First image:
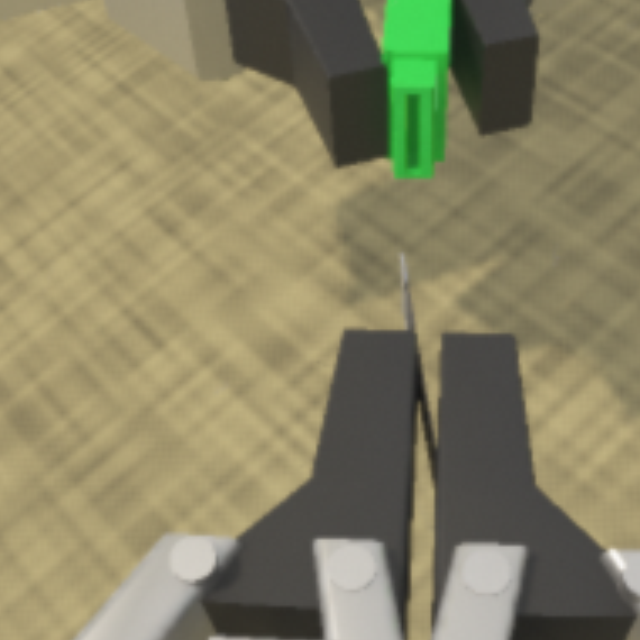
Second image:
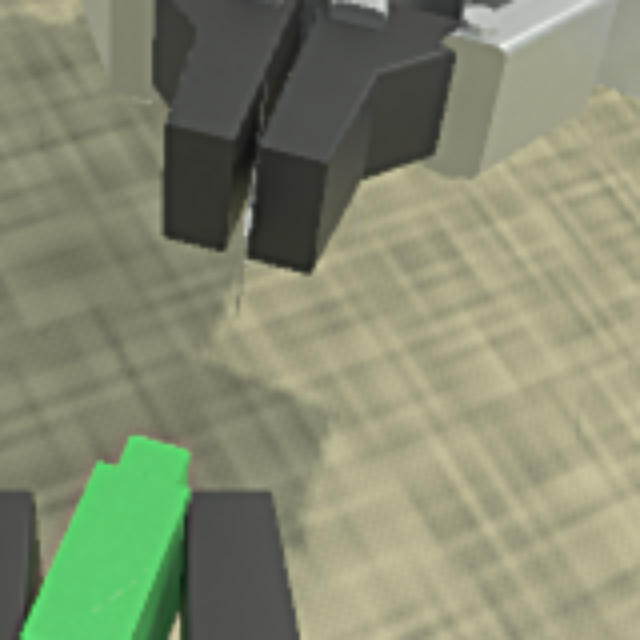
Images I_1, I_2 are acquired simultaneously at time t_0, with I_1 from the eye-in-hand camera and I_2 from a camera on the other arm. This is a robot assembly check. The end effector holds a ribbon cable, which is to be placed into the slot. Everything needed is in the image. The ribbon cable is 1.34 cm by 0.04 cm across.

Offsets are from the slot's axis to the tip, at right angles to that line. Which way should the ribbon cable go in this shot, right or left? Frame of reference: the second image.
It should go right.
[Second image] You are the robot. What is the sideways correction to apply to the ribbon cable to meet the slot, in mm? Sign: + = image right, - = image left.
+1 mm
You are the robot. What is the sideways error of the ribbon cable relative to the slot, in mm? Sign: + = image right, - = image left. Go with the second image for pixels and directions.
-1 mm
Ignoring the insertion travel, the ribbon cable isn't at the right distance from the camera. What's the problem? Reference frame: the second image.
It's too close to the camera.
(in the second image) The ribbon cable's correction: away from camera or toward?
Away from the camera.
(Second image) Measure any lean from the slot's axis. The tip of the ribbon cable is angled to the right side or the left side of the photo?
It is angled to the right side.
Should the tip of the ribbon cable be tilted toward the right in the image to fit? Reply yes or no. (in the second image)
no
